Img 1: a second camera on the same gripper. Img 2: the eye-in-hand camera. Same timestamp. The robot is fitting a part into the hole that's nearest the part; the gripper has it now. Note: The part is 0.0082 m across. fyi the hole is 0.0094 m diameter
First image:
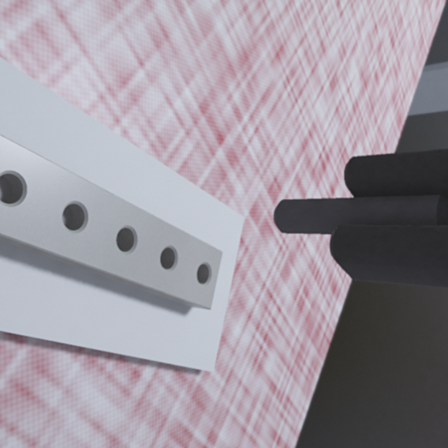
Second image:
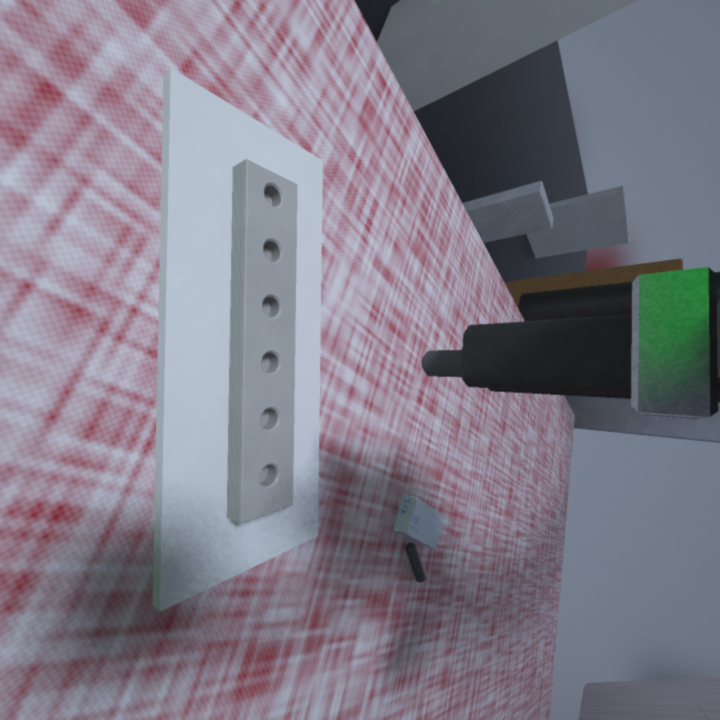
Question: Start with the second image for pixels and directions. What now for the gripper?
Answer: It's lined up and straight, so push it straight in.
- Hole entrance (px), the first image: (75, 217)
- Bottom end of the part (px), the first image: (278, 216)
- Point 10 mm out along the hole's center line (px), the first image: (94, 217)
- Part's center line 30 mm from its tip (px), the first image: (410, 216)
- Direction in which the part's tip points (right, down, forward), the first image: [-0.78, 0.00, 0.63]
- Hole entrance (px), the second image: (271, 362)
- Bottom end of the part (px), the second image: (425, 363)
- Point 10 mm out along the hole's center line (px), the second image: (285, 362)
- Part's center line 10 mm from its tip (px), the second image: (455, 363)
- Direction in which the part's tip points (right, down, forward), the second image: [-0.77, 0.00, 0.64]
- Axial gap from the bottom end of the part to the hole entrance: 79.2 mm
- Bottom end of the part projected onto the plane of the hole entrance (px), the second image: (271, 362)
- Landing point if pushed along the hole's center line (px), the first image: (75, 216)
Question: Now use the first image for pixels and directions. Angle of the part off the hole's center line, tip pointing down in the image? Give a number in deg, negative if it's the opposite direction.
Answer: 0
